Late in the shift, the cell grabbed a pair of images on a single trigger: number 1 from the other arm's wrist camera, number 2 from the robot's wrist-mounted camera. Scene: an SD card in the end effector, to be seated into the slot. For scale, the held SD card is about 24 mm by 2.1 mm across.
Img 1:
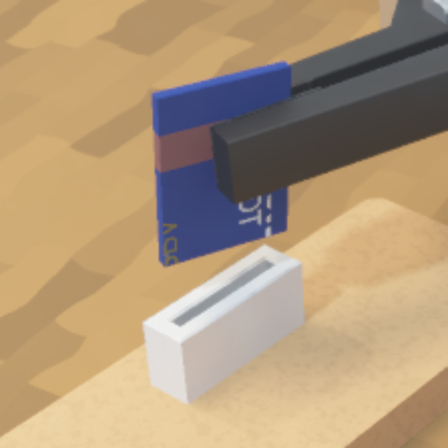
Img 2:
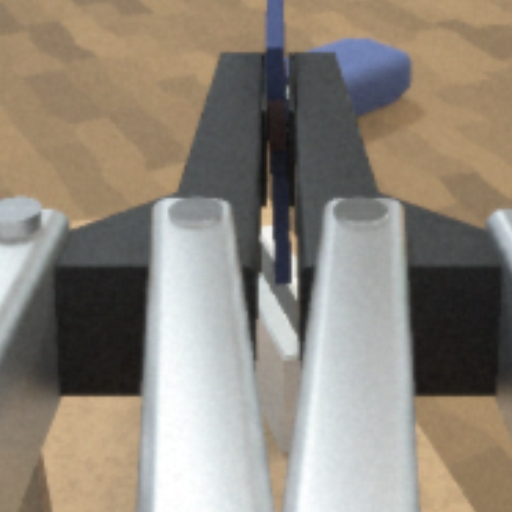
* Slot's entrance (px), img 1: (224, 290)
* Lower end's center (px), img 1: (224, 246)
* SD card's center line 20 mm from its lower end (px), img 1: (223, 145)
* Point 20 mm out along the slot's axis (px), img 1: (215, 191)
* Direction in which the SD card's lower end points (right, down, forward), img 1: [-0.06, 0.74, 0.67]
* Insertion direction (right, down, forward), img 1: [0.01, 0.75, 0.66]
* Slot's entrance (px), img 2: (279, 283)
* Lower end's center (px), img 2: (283, 231)
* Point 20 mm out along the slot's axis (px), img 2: (281, 150)
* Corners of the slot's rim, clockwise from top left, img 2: (244, 240), (261, 237), (319, 334), (300, 337)
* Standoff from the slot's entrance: 8.5 mm
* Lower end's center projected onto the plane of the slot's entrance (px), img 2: (281, 287)
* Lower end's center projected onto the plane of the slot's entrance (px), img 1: (227, 287)
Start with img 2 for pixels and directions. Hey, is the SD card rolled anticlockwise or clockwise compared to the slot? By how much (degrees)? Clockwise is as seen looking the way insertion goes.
18° clockwise
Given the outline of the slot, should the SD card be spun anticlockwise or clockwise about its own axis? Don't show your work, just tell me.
Anticlockwise
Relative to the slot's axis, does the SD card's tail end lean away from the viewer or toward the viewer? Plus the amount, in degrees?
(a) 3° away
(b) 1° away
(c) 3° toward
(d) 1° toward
c
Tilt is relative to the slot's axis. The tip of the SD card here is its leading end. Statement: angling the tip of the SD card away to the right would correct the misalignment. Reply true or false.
false
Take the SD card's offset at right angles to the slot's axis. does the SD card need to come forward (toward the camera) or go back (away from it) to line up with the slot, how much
back, 0.9 mm
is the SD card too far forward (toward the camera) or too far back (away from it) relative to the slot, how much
too far forward, 0.9 mm
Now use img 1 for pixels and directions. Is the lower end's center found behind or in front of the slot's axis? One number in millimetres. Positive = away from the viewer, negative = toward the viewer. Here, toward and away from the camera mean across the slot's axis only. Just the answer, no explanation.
0.7
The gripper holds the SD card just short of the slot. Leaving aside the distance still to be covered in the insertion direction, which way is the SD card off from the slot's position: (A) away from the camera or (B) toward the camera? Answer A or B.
A
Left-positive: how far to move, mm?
0.7 mm
